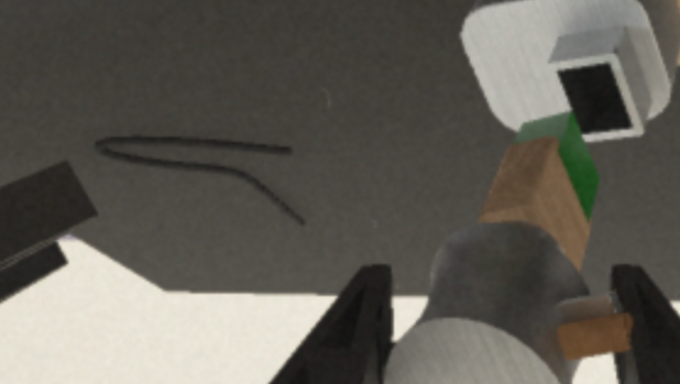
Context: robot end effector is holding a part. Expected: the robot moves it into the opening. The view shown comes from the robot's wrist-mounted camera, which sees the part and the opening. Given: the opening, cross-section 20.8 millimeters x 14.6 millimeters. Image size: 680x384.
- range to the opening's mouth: 26.6 cm
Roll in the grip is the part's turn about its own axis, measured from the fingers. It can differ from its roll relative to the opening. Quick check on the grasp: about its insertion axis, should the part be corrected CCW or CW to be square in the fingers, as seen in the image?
CW
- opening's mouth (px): [595, 99]
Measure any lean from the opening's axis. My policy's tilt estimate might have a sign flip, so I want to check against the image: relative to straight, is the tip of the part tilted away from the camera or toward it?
The tip is tilted away from the camera.
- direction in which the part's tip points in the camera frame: [0.21, -0.40, 0.89]
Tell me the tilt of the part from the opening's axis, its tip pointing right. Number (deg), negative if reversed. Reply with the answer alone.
-1
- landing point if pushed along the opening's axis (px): [583, 88]
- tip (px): [561, 149]
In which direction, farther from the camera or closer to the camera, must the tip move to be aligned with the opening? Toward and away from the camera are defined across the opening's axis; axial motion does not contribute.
farther
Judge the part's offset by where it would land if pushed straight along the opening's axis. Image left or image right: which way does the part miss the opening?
Image left
